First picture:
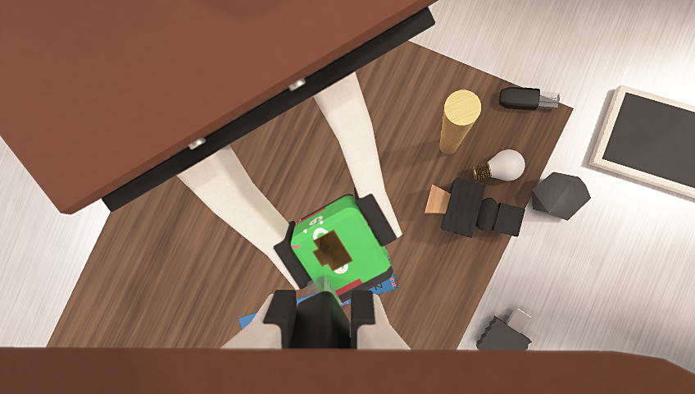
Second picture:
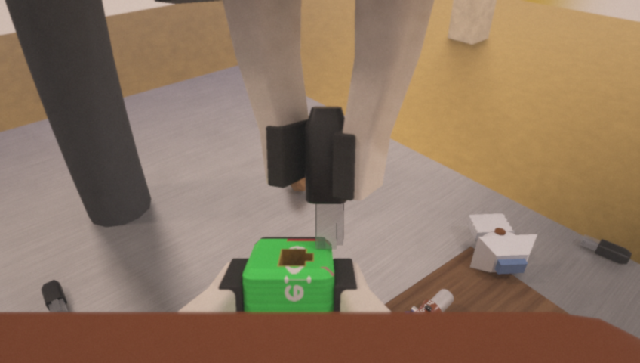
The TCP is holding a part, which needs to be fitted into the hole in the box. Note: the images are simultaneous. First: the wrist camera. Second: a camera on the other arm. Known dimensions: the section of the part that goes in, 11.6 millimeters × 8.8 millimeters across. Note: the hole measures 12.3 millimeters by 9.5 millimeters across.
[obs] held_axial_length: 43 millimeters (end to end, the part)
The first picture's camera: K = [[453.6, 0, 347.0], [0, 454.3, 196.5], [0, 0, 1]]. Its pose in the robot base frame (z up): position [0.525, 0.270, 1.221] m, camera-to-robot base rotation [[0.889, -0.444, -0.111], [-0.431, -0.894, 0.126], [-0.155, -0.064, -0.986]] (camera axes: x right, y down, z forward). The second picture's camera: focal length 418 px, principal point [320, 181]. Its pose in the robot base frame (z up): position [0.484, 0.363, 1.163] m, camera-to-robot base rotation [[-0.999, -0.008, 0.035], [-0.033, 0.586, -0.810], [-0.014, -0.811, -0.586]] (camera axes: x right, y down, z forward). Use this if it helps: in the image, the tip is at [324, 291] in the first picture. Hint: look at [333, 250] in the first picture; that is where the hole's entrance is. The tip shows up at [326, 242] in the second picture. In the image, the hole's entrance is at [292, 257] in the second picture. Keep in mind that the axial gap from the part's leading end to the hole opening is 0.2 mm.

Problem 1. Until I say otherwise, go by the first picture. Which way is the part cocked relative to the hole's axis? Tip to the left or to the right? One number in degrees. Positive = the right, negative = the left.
0.0

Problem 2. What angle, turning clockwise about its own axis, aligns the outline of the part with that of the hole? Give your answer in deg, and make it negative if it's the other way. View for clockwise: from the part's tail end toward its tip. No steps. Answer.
-1.8

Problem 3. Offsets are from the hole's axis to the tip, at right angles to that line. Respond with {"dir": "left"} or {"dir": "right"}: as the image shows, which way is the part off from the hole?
{"dir": "left"}

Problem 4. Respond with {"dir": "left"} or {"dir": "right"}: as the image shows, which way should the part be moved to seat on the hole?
{"dir": "right"}

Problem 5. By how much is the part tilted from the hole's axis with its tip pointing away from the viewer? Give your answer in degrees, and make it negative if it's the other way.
0.0

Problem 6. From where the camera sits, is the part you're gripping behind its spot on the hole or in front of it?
Behind

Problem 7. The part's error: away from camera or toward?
Away from the camera.
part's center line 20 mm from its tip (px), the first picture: [322, 324]
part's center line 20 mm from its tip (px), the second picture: [326, 182]
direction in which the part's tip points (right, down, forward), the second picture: [0.00, 0.98, 0.22]
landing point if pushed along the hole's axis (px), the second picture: [326, 243]
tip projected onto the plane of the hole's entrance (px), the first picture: [324, 291]

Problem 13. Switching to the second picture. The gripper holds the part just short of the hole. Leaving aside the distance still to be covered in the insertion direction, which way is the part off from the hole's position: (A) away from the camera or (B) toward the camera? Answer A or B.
A

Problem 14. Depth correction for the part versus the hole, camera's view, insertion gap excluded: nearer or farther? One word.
nearer
